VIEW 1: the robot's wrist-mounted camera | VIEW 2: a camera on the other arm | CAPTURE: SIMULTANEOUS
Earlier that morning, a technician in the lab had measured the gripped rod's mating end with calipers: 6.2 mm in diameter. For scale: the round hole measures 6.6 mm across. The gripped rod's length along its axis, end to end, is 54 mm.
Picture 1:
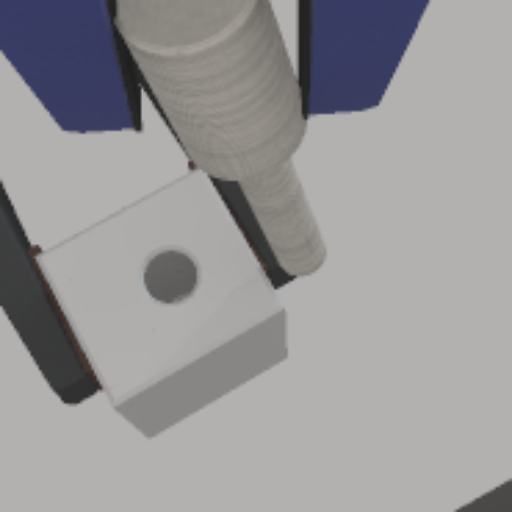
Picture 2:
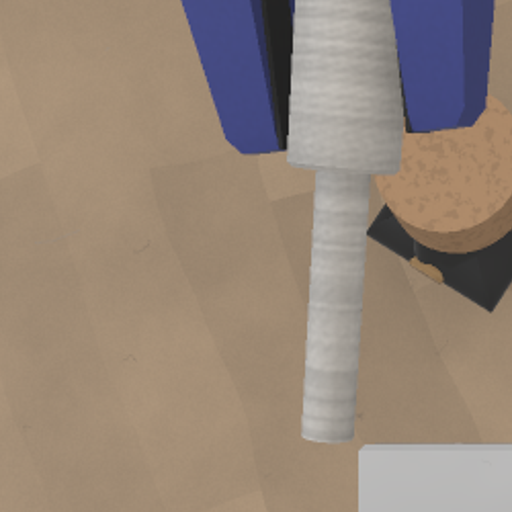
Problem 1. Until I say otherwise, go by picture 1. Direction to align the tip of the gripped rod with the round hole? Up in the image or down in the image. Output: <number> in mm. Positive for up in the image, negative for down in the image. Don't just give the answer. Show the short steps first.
Tip at (302, 253), round hole at (170, 275)
Gap along the axis ≈ 0.8 mm
Pushed straight in, it lands at (302, 255)
Its miss has a component of 20.4 px up in the image
Scale that way ≈ 7.88 px/mm
Offset = 20.4 / 7.88 = 2.6 mm
Answer: -2.6
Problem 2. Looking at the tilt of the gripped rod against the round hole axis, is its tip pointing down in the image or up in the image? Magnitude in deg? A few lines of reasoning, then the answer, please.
Tip at (302, 253)
50 mm back along its center line: (195, 14)
If it were straight, that would be at (305, 92)
The difference has a component of 85.7 px up in the image
At about 10.91 px/mm, that's 85.7 / 10.91 = 7.9 mm
Its back end leans asin(7.9 / 50) = 9° that way, so its tip points down in the image
Answer: down, 9°
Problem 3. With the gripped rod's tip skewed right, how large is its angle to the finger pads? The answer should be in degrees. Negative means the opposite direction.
11
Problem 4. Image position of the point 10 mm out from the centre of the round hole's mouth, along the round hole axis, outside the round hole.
(160, 254)
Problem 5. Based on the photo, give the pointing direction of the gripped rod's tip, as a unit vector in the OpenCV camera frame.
[0.19, 0.48, 0.86]
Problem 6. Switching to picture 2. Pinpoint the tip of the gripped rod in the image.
(327, 436)
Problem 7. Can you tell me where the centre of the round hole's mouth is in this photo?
(457, 444)
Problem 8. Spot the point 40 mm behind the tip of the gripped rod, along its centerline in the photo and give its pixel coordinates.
(348, 88)
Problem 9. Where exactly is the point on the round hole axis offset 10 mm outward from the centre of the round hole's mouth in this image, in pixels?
(457, 356)
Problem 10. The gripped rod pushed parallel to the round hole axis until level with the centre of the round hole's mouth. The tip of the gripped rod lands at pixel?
(327, 443)
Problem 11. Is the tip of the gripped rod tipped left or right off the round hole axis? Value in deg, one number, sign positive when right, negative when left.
-4
